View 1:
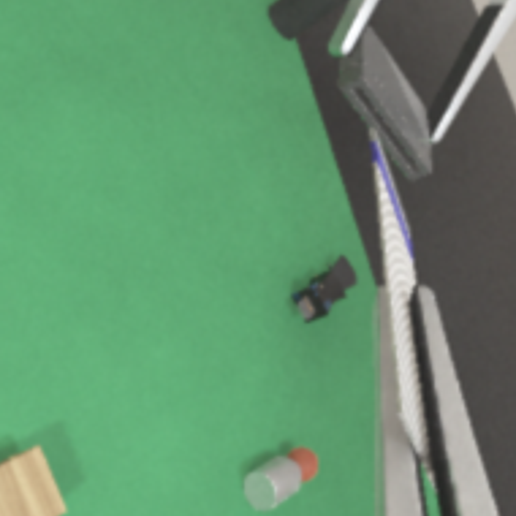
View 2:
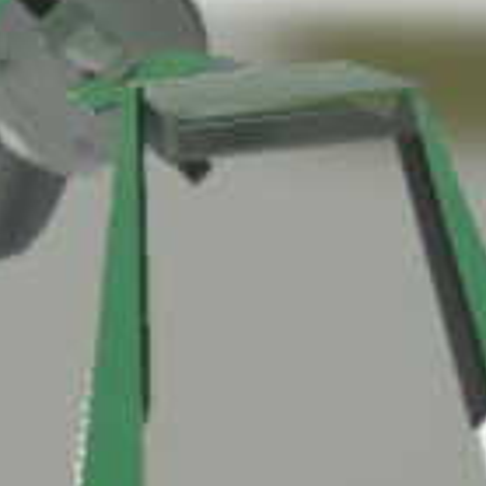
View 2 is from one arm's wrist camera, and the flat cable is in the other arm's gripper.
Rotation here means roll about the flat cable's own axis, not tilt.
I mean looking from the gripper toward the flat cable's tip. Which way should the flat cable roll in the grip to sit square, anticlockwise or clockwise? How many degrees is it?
Clockwise, 23°
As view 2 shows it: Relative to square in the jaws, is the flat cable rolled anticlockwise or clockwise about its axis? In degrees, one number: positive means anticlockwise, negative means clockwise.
-23
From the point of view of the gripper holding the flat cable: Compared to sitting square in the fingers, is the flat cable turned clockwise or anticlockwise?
Anticlockwise
